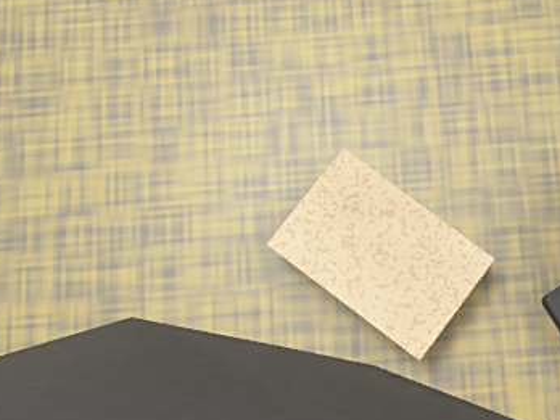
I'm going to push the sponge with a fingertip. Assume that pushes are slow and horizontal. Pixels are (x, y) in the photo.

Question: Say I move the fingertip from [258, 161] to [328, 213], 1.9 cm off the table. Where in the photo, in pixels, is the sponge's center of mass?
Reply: [382, 255]

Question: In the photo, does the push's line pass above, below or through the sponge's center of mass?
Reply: Through it

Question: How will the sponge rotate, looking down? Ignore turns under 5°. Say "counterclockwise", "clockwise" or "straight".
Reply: straight
